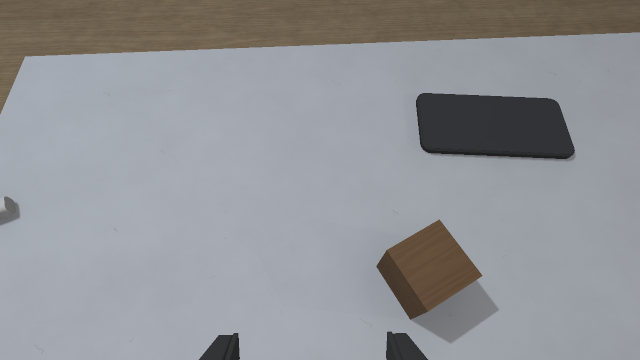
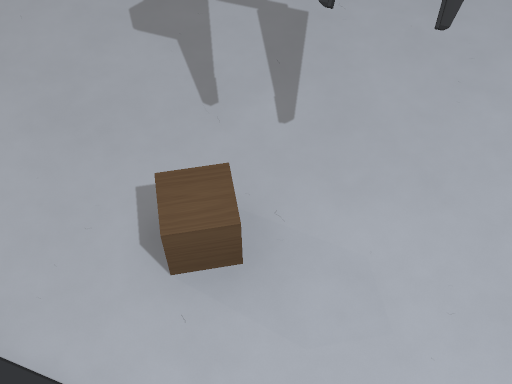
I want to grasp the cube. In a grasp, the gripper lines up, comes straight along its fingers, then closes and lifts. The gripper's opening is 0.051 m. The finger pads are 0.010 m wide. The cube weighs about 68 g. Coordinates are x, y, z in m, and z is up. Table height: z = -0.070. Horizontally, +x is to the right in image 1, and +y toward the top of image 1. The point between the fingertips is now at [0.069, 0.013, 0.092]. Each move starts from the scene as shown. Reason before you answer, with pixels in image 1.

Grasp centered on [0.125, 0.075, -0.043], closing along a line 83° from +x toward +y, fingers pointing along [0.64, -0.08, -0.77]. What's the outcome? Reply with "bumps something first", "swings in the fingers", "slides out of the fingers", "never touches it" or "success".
Open fingertips: [384, 297] and [387, 232]
Their height above the table: 0.027 m
Way in: clear.
The fingers overlap it by 0.011 m from their tips.
They meet a corner or a slope.
That's too steep for friction to hold.
Answer: slides out of the fingers

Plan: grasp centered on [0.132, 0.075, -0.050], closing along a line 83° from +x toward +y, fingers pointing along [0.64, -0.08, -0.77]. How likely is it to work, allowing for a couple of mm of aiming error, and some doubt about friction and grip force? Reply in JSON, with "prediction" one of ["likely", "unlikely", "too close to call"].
Open fingertips: [392, 299] and [394, 235]
Their height above the table: 0.020 m
Way in: clear.
The fingers overlap it by 0.023 m from their tips.
They only catch its edge, so the first finger pushes it aside.
Answer: {"prediction": "unlikely"}
